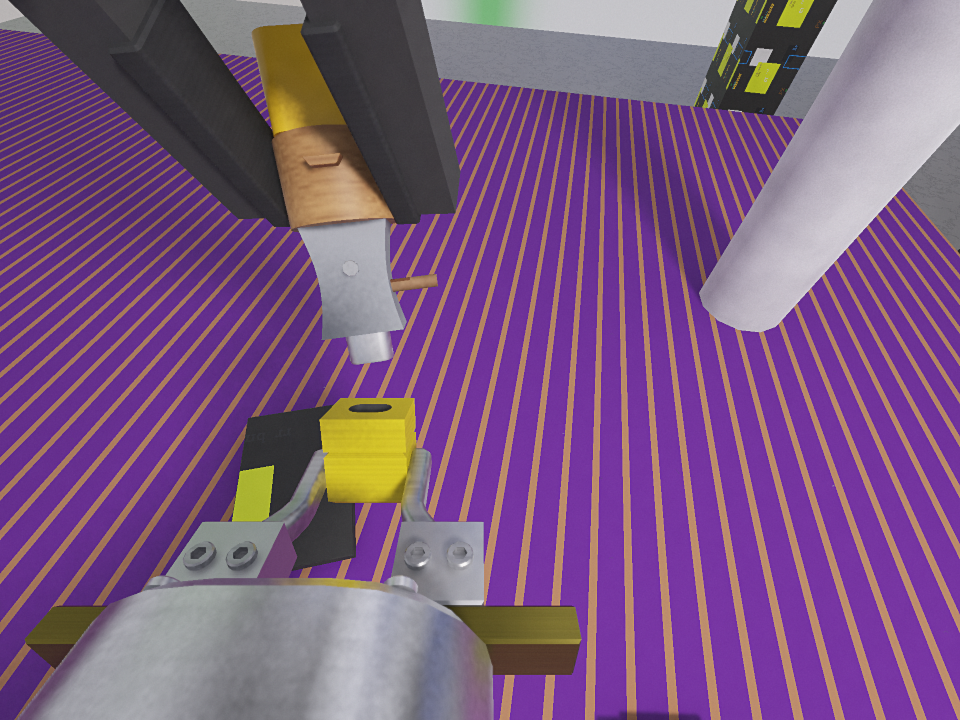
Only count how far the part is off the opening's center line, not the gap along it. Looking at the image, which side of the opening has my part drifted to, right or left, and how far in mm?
Right, 1 mm

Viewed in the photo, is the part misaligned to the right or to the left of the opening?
Right

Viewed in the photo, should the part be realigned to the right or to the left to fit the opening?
Left

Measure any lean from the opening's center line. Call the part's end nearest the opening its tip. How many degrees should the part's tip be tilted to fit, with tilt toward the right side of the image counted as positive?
-6°
